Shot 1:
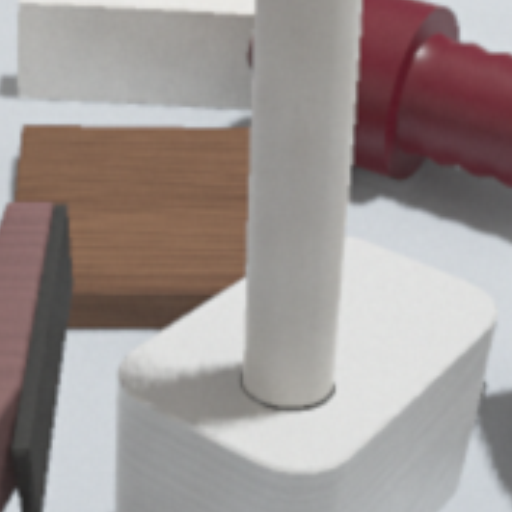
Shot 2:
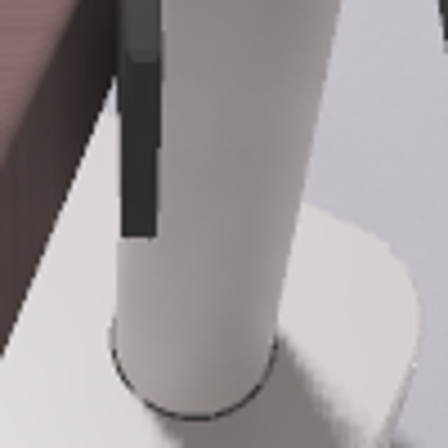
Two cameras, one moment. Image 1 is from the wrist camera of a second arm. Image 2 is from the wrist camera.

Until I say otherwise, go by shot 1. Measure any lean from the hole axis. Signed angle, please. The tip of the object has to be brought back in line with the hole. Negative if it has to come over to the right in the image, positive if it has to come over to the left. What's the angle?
3°

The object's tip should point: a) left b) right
a
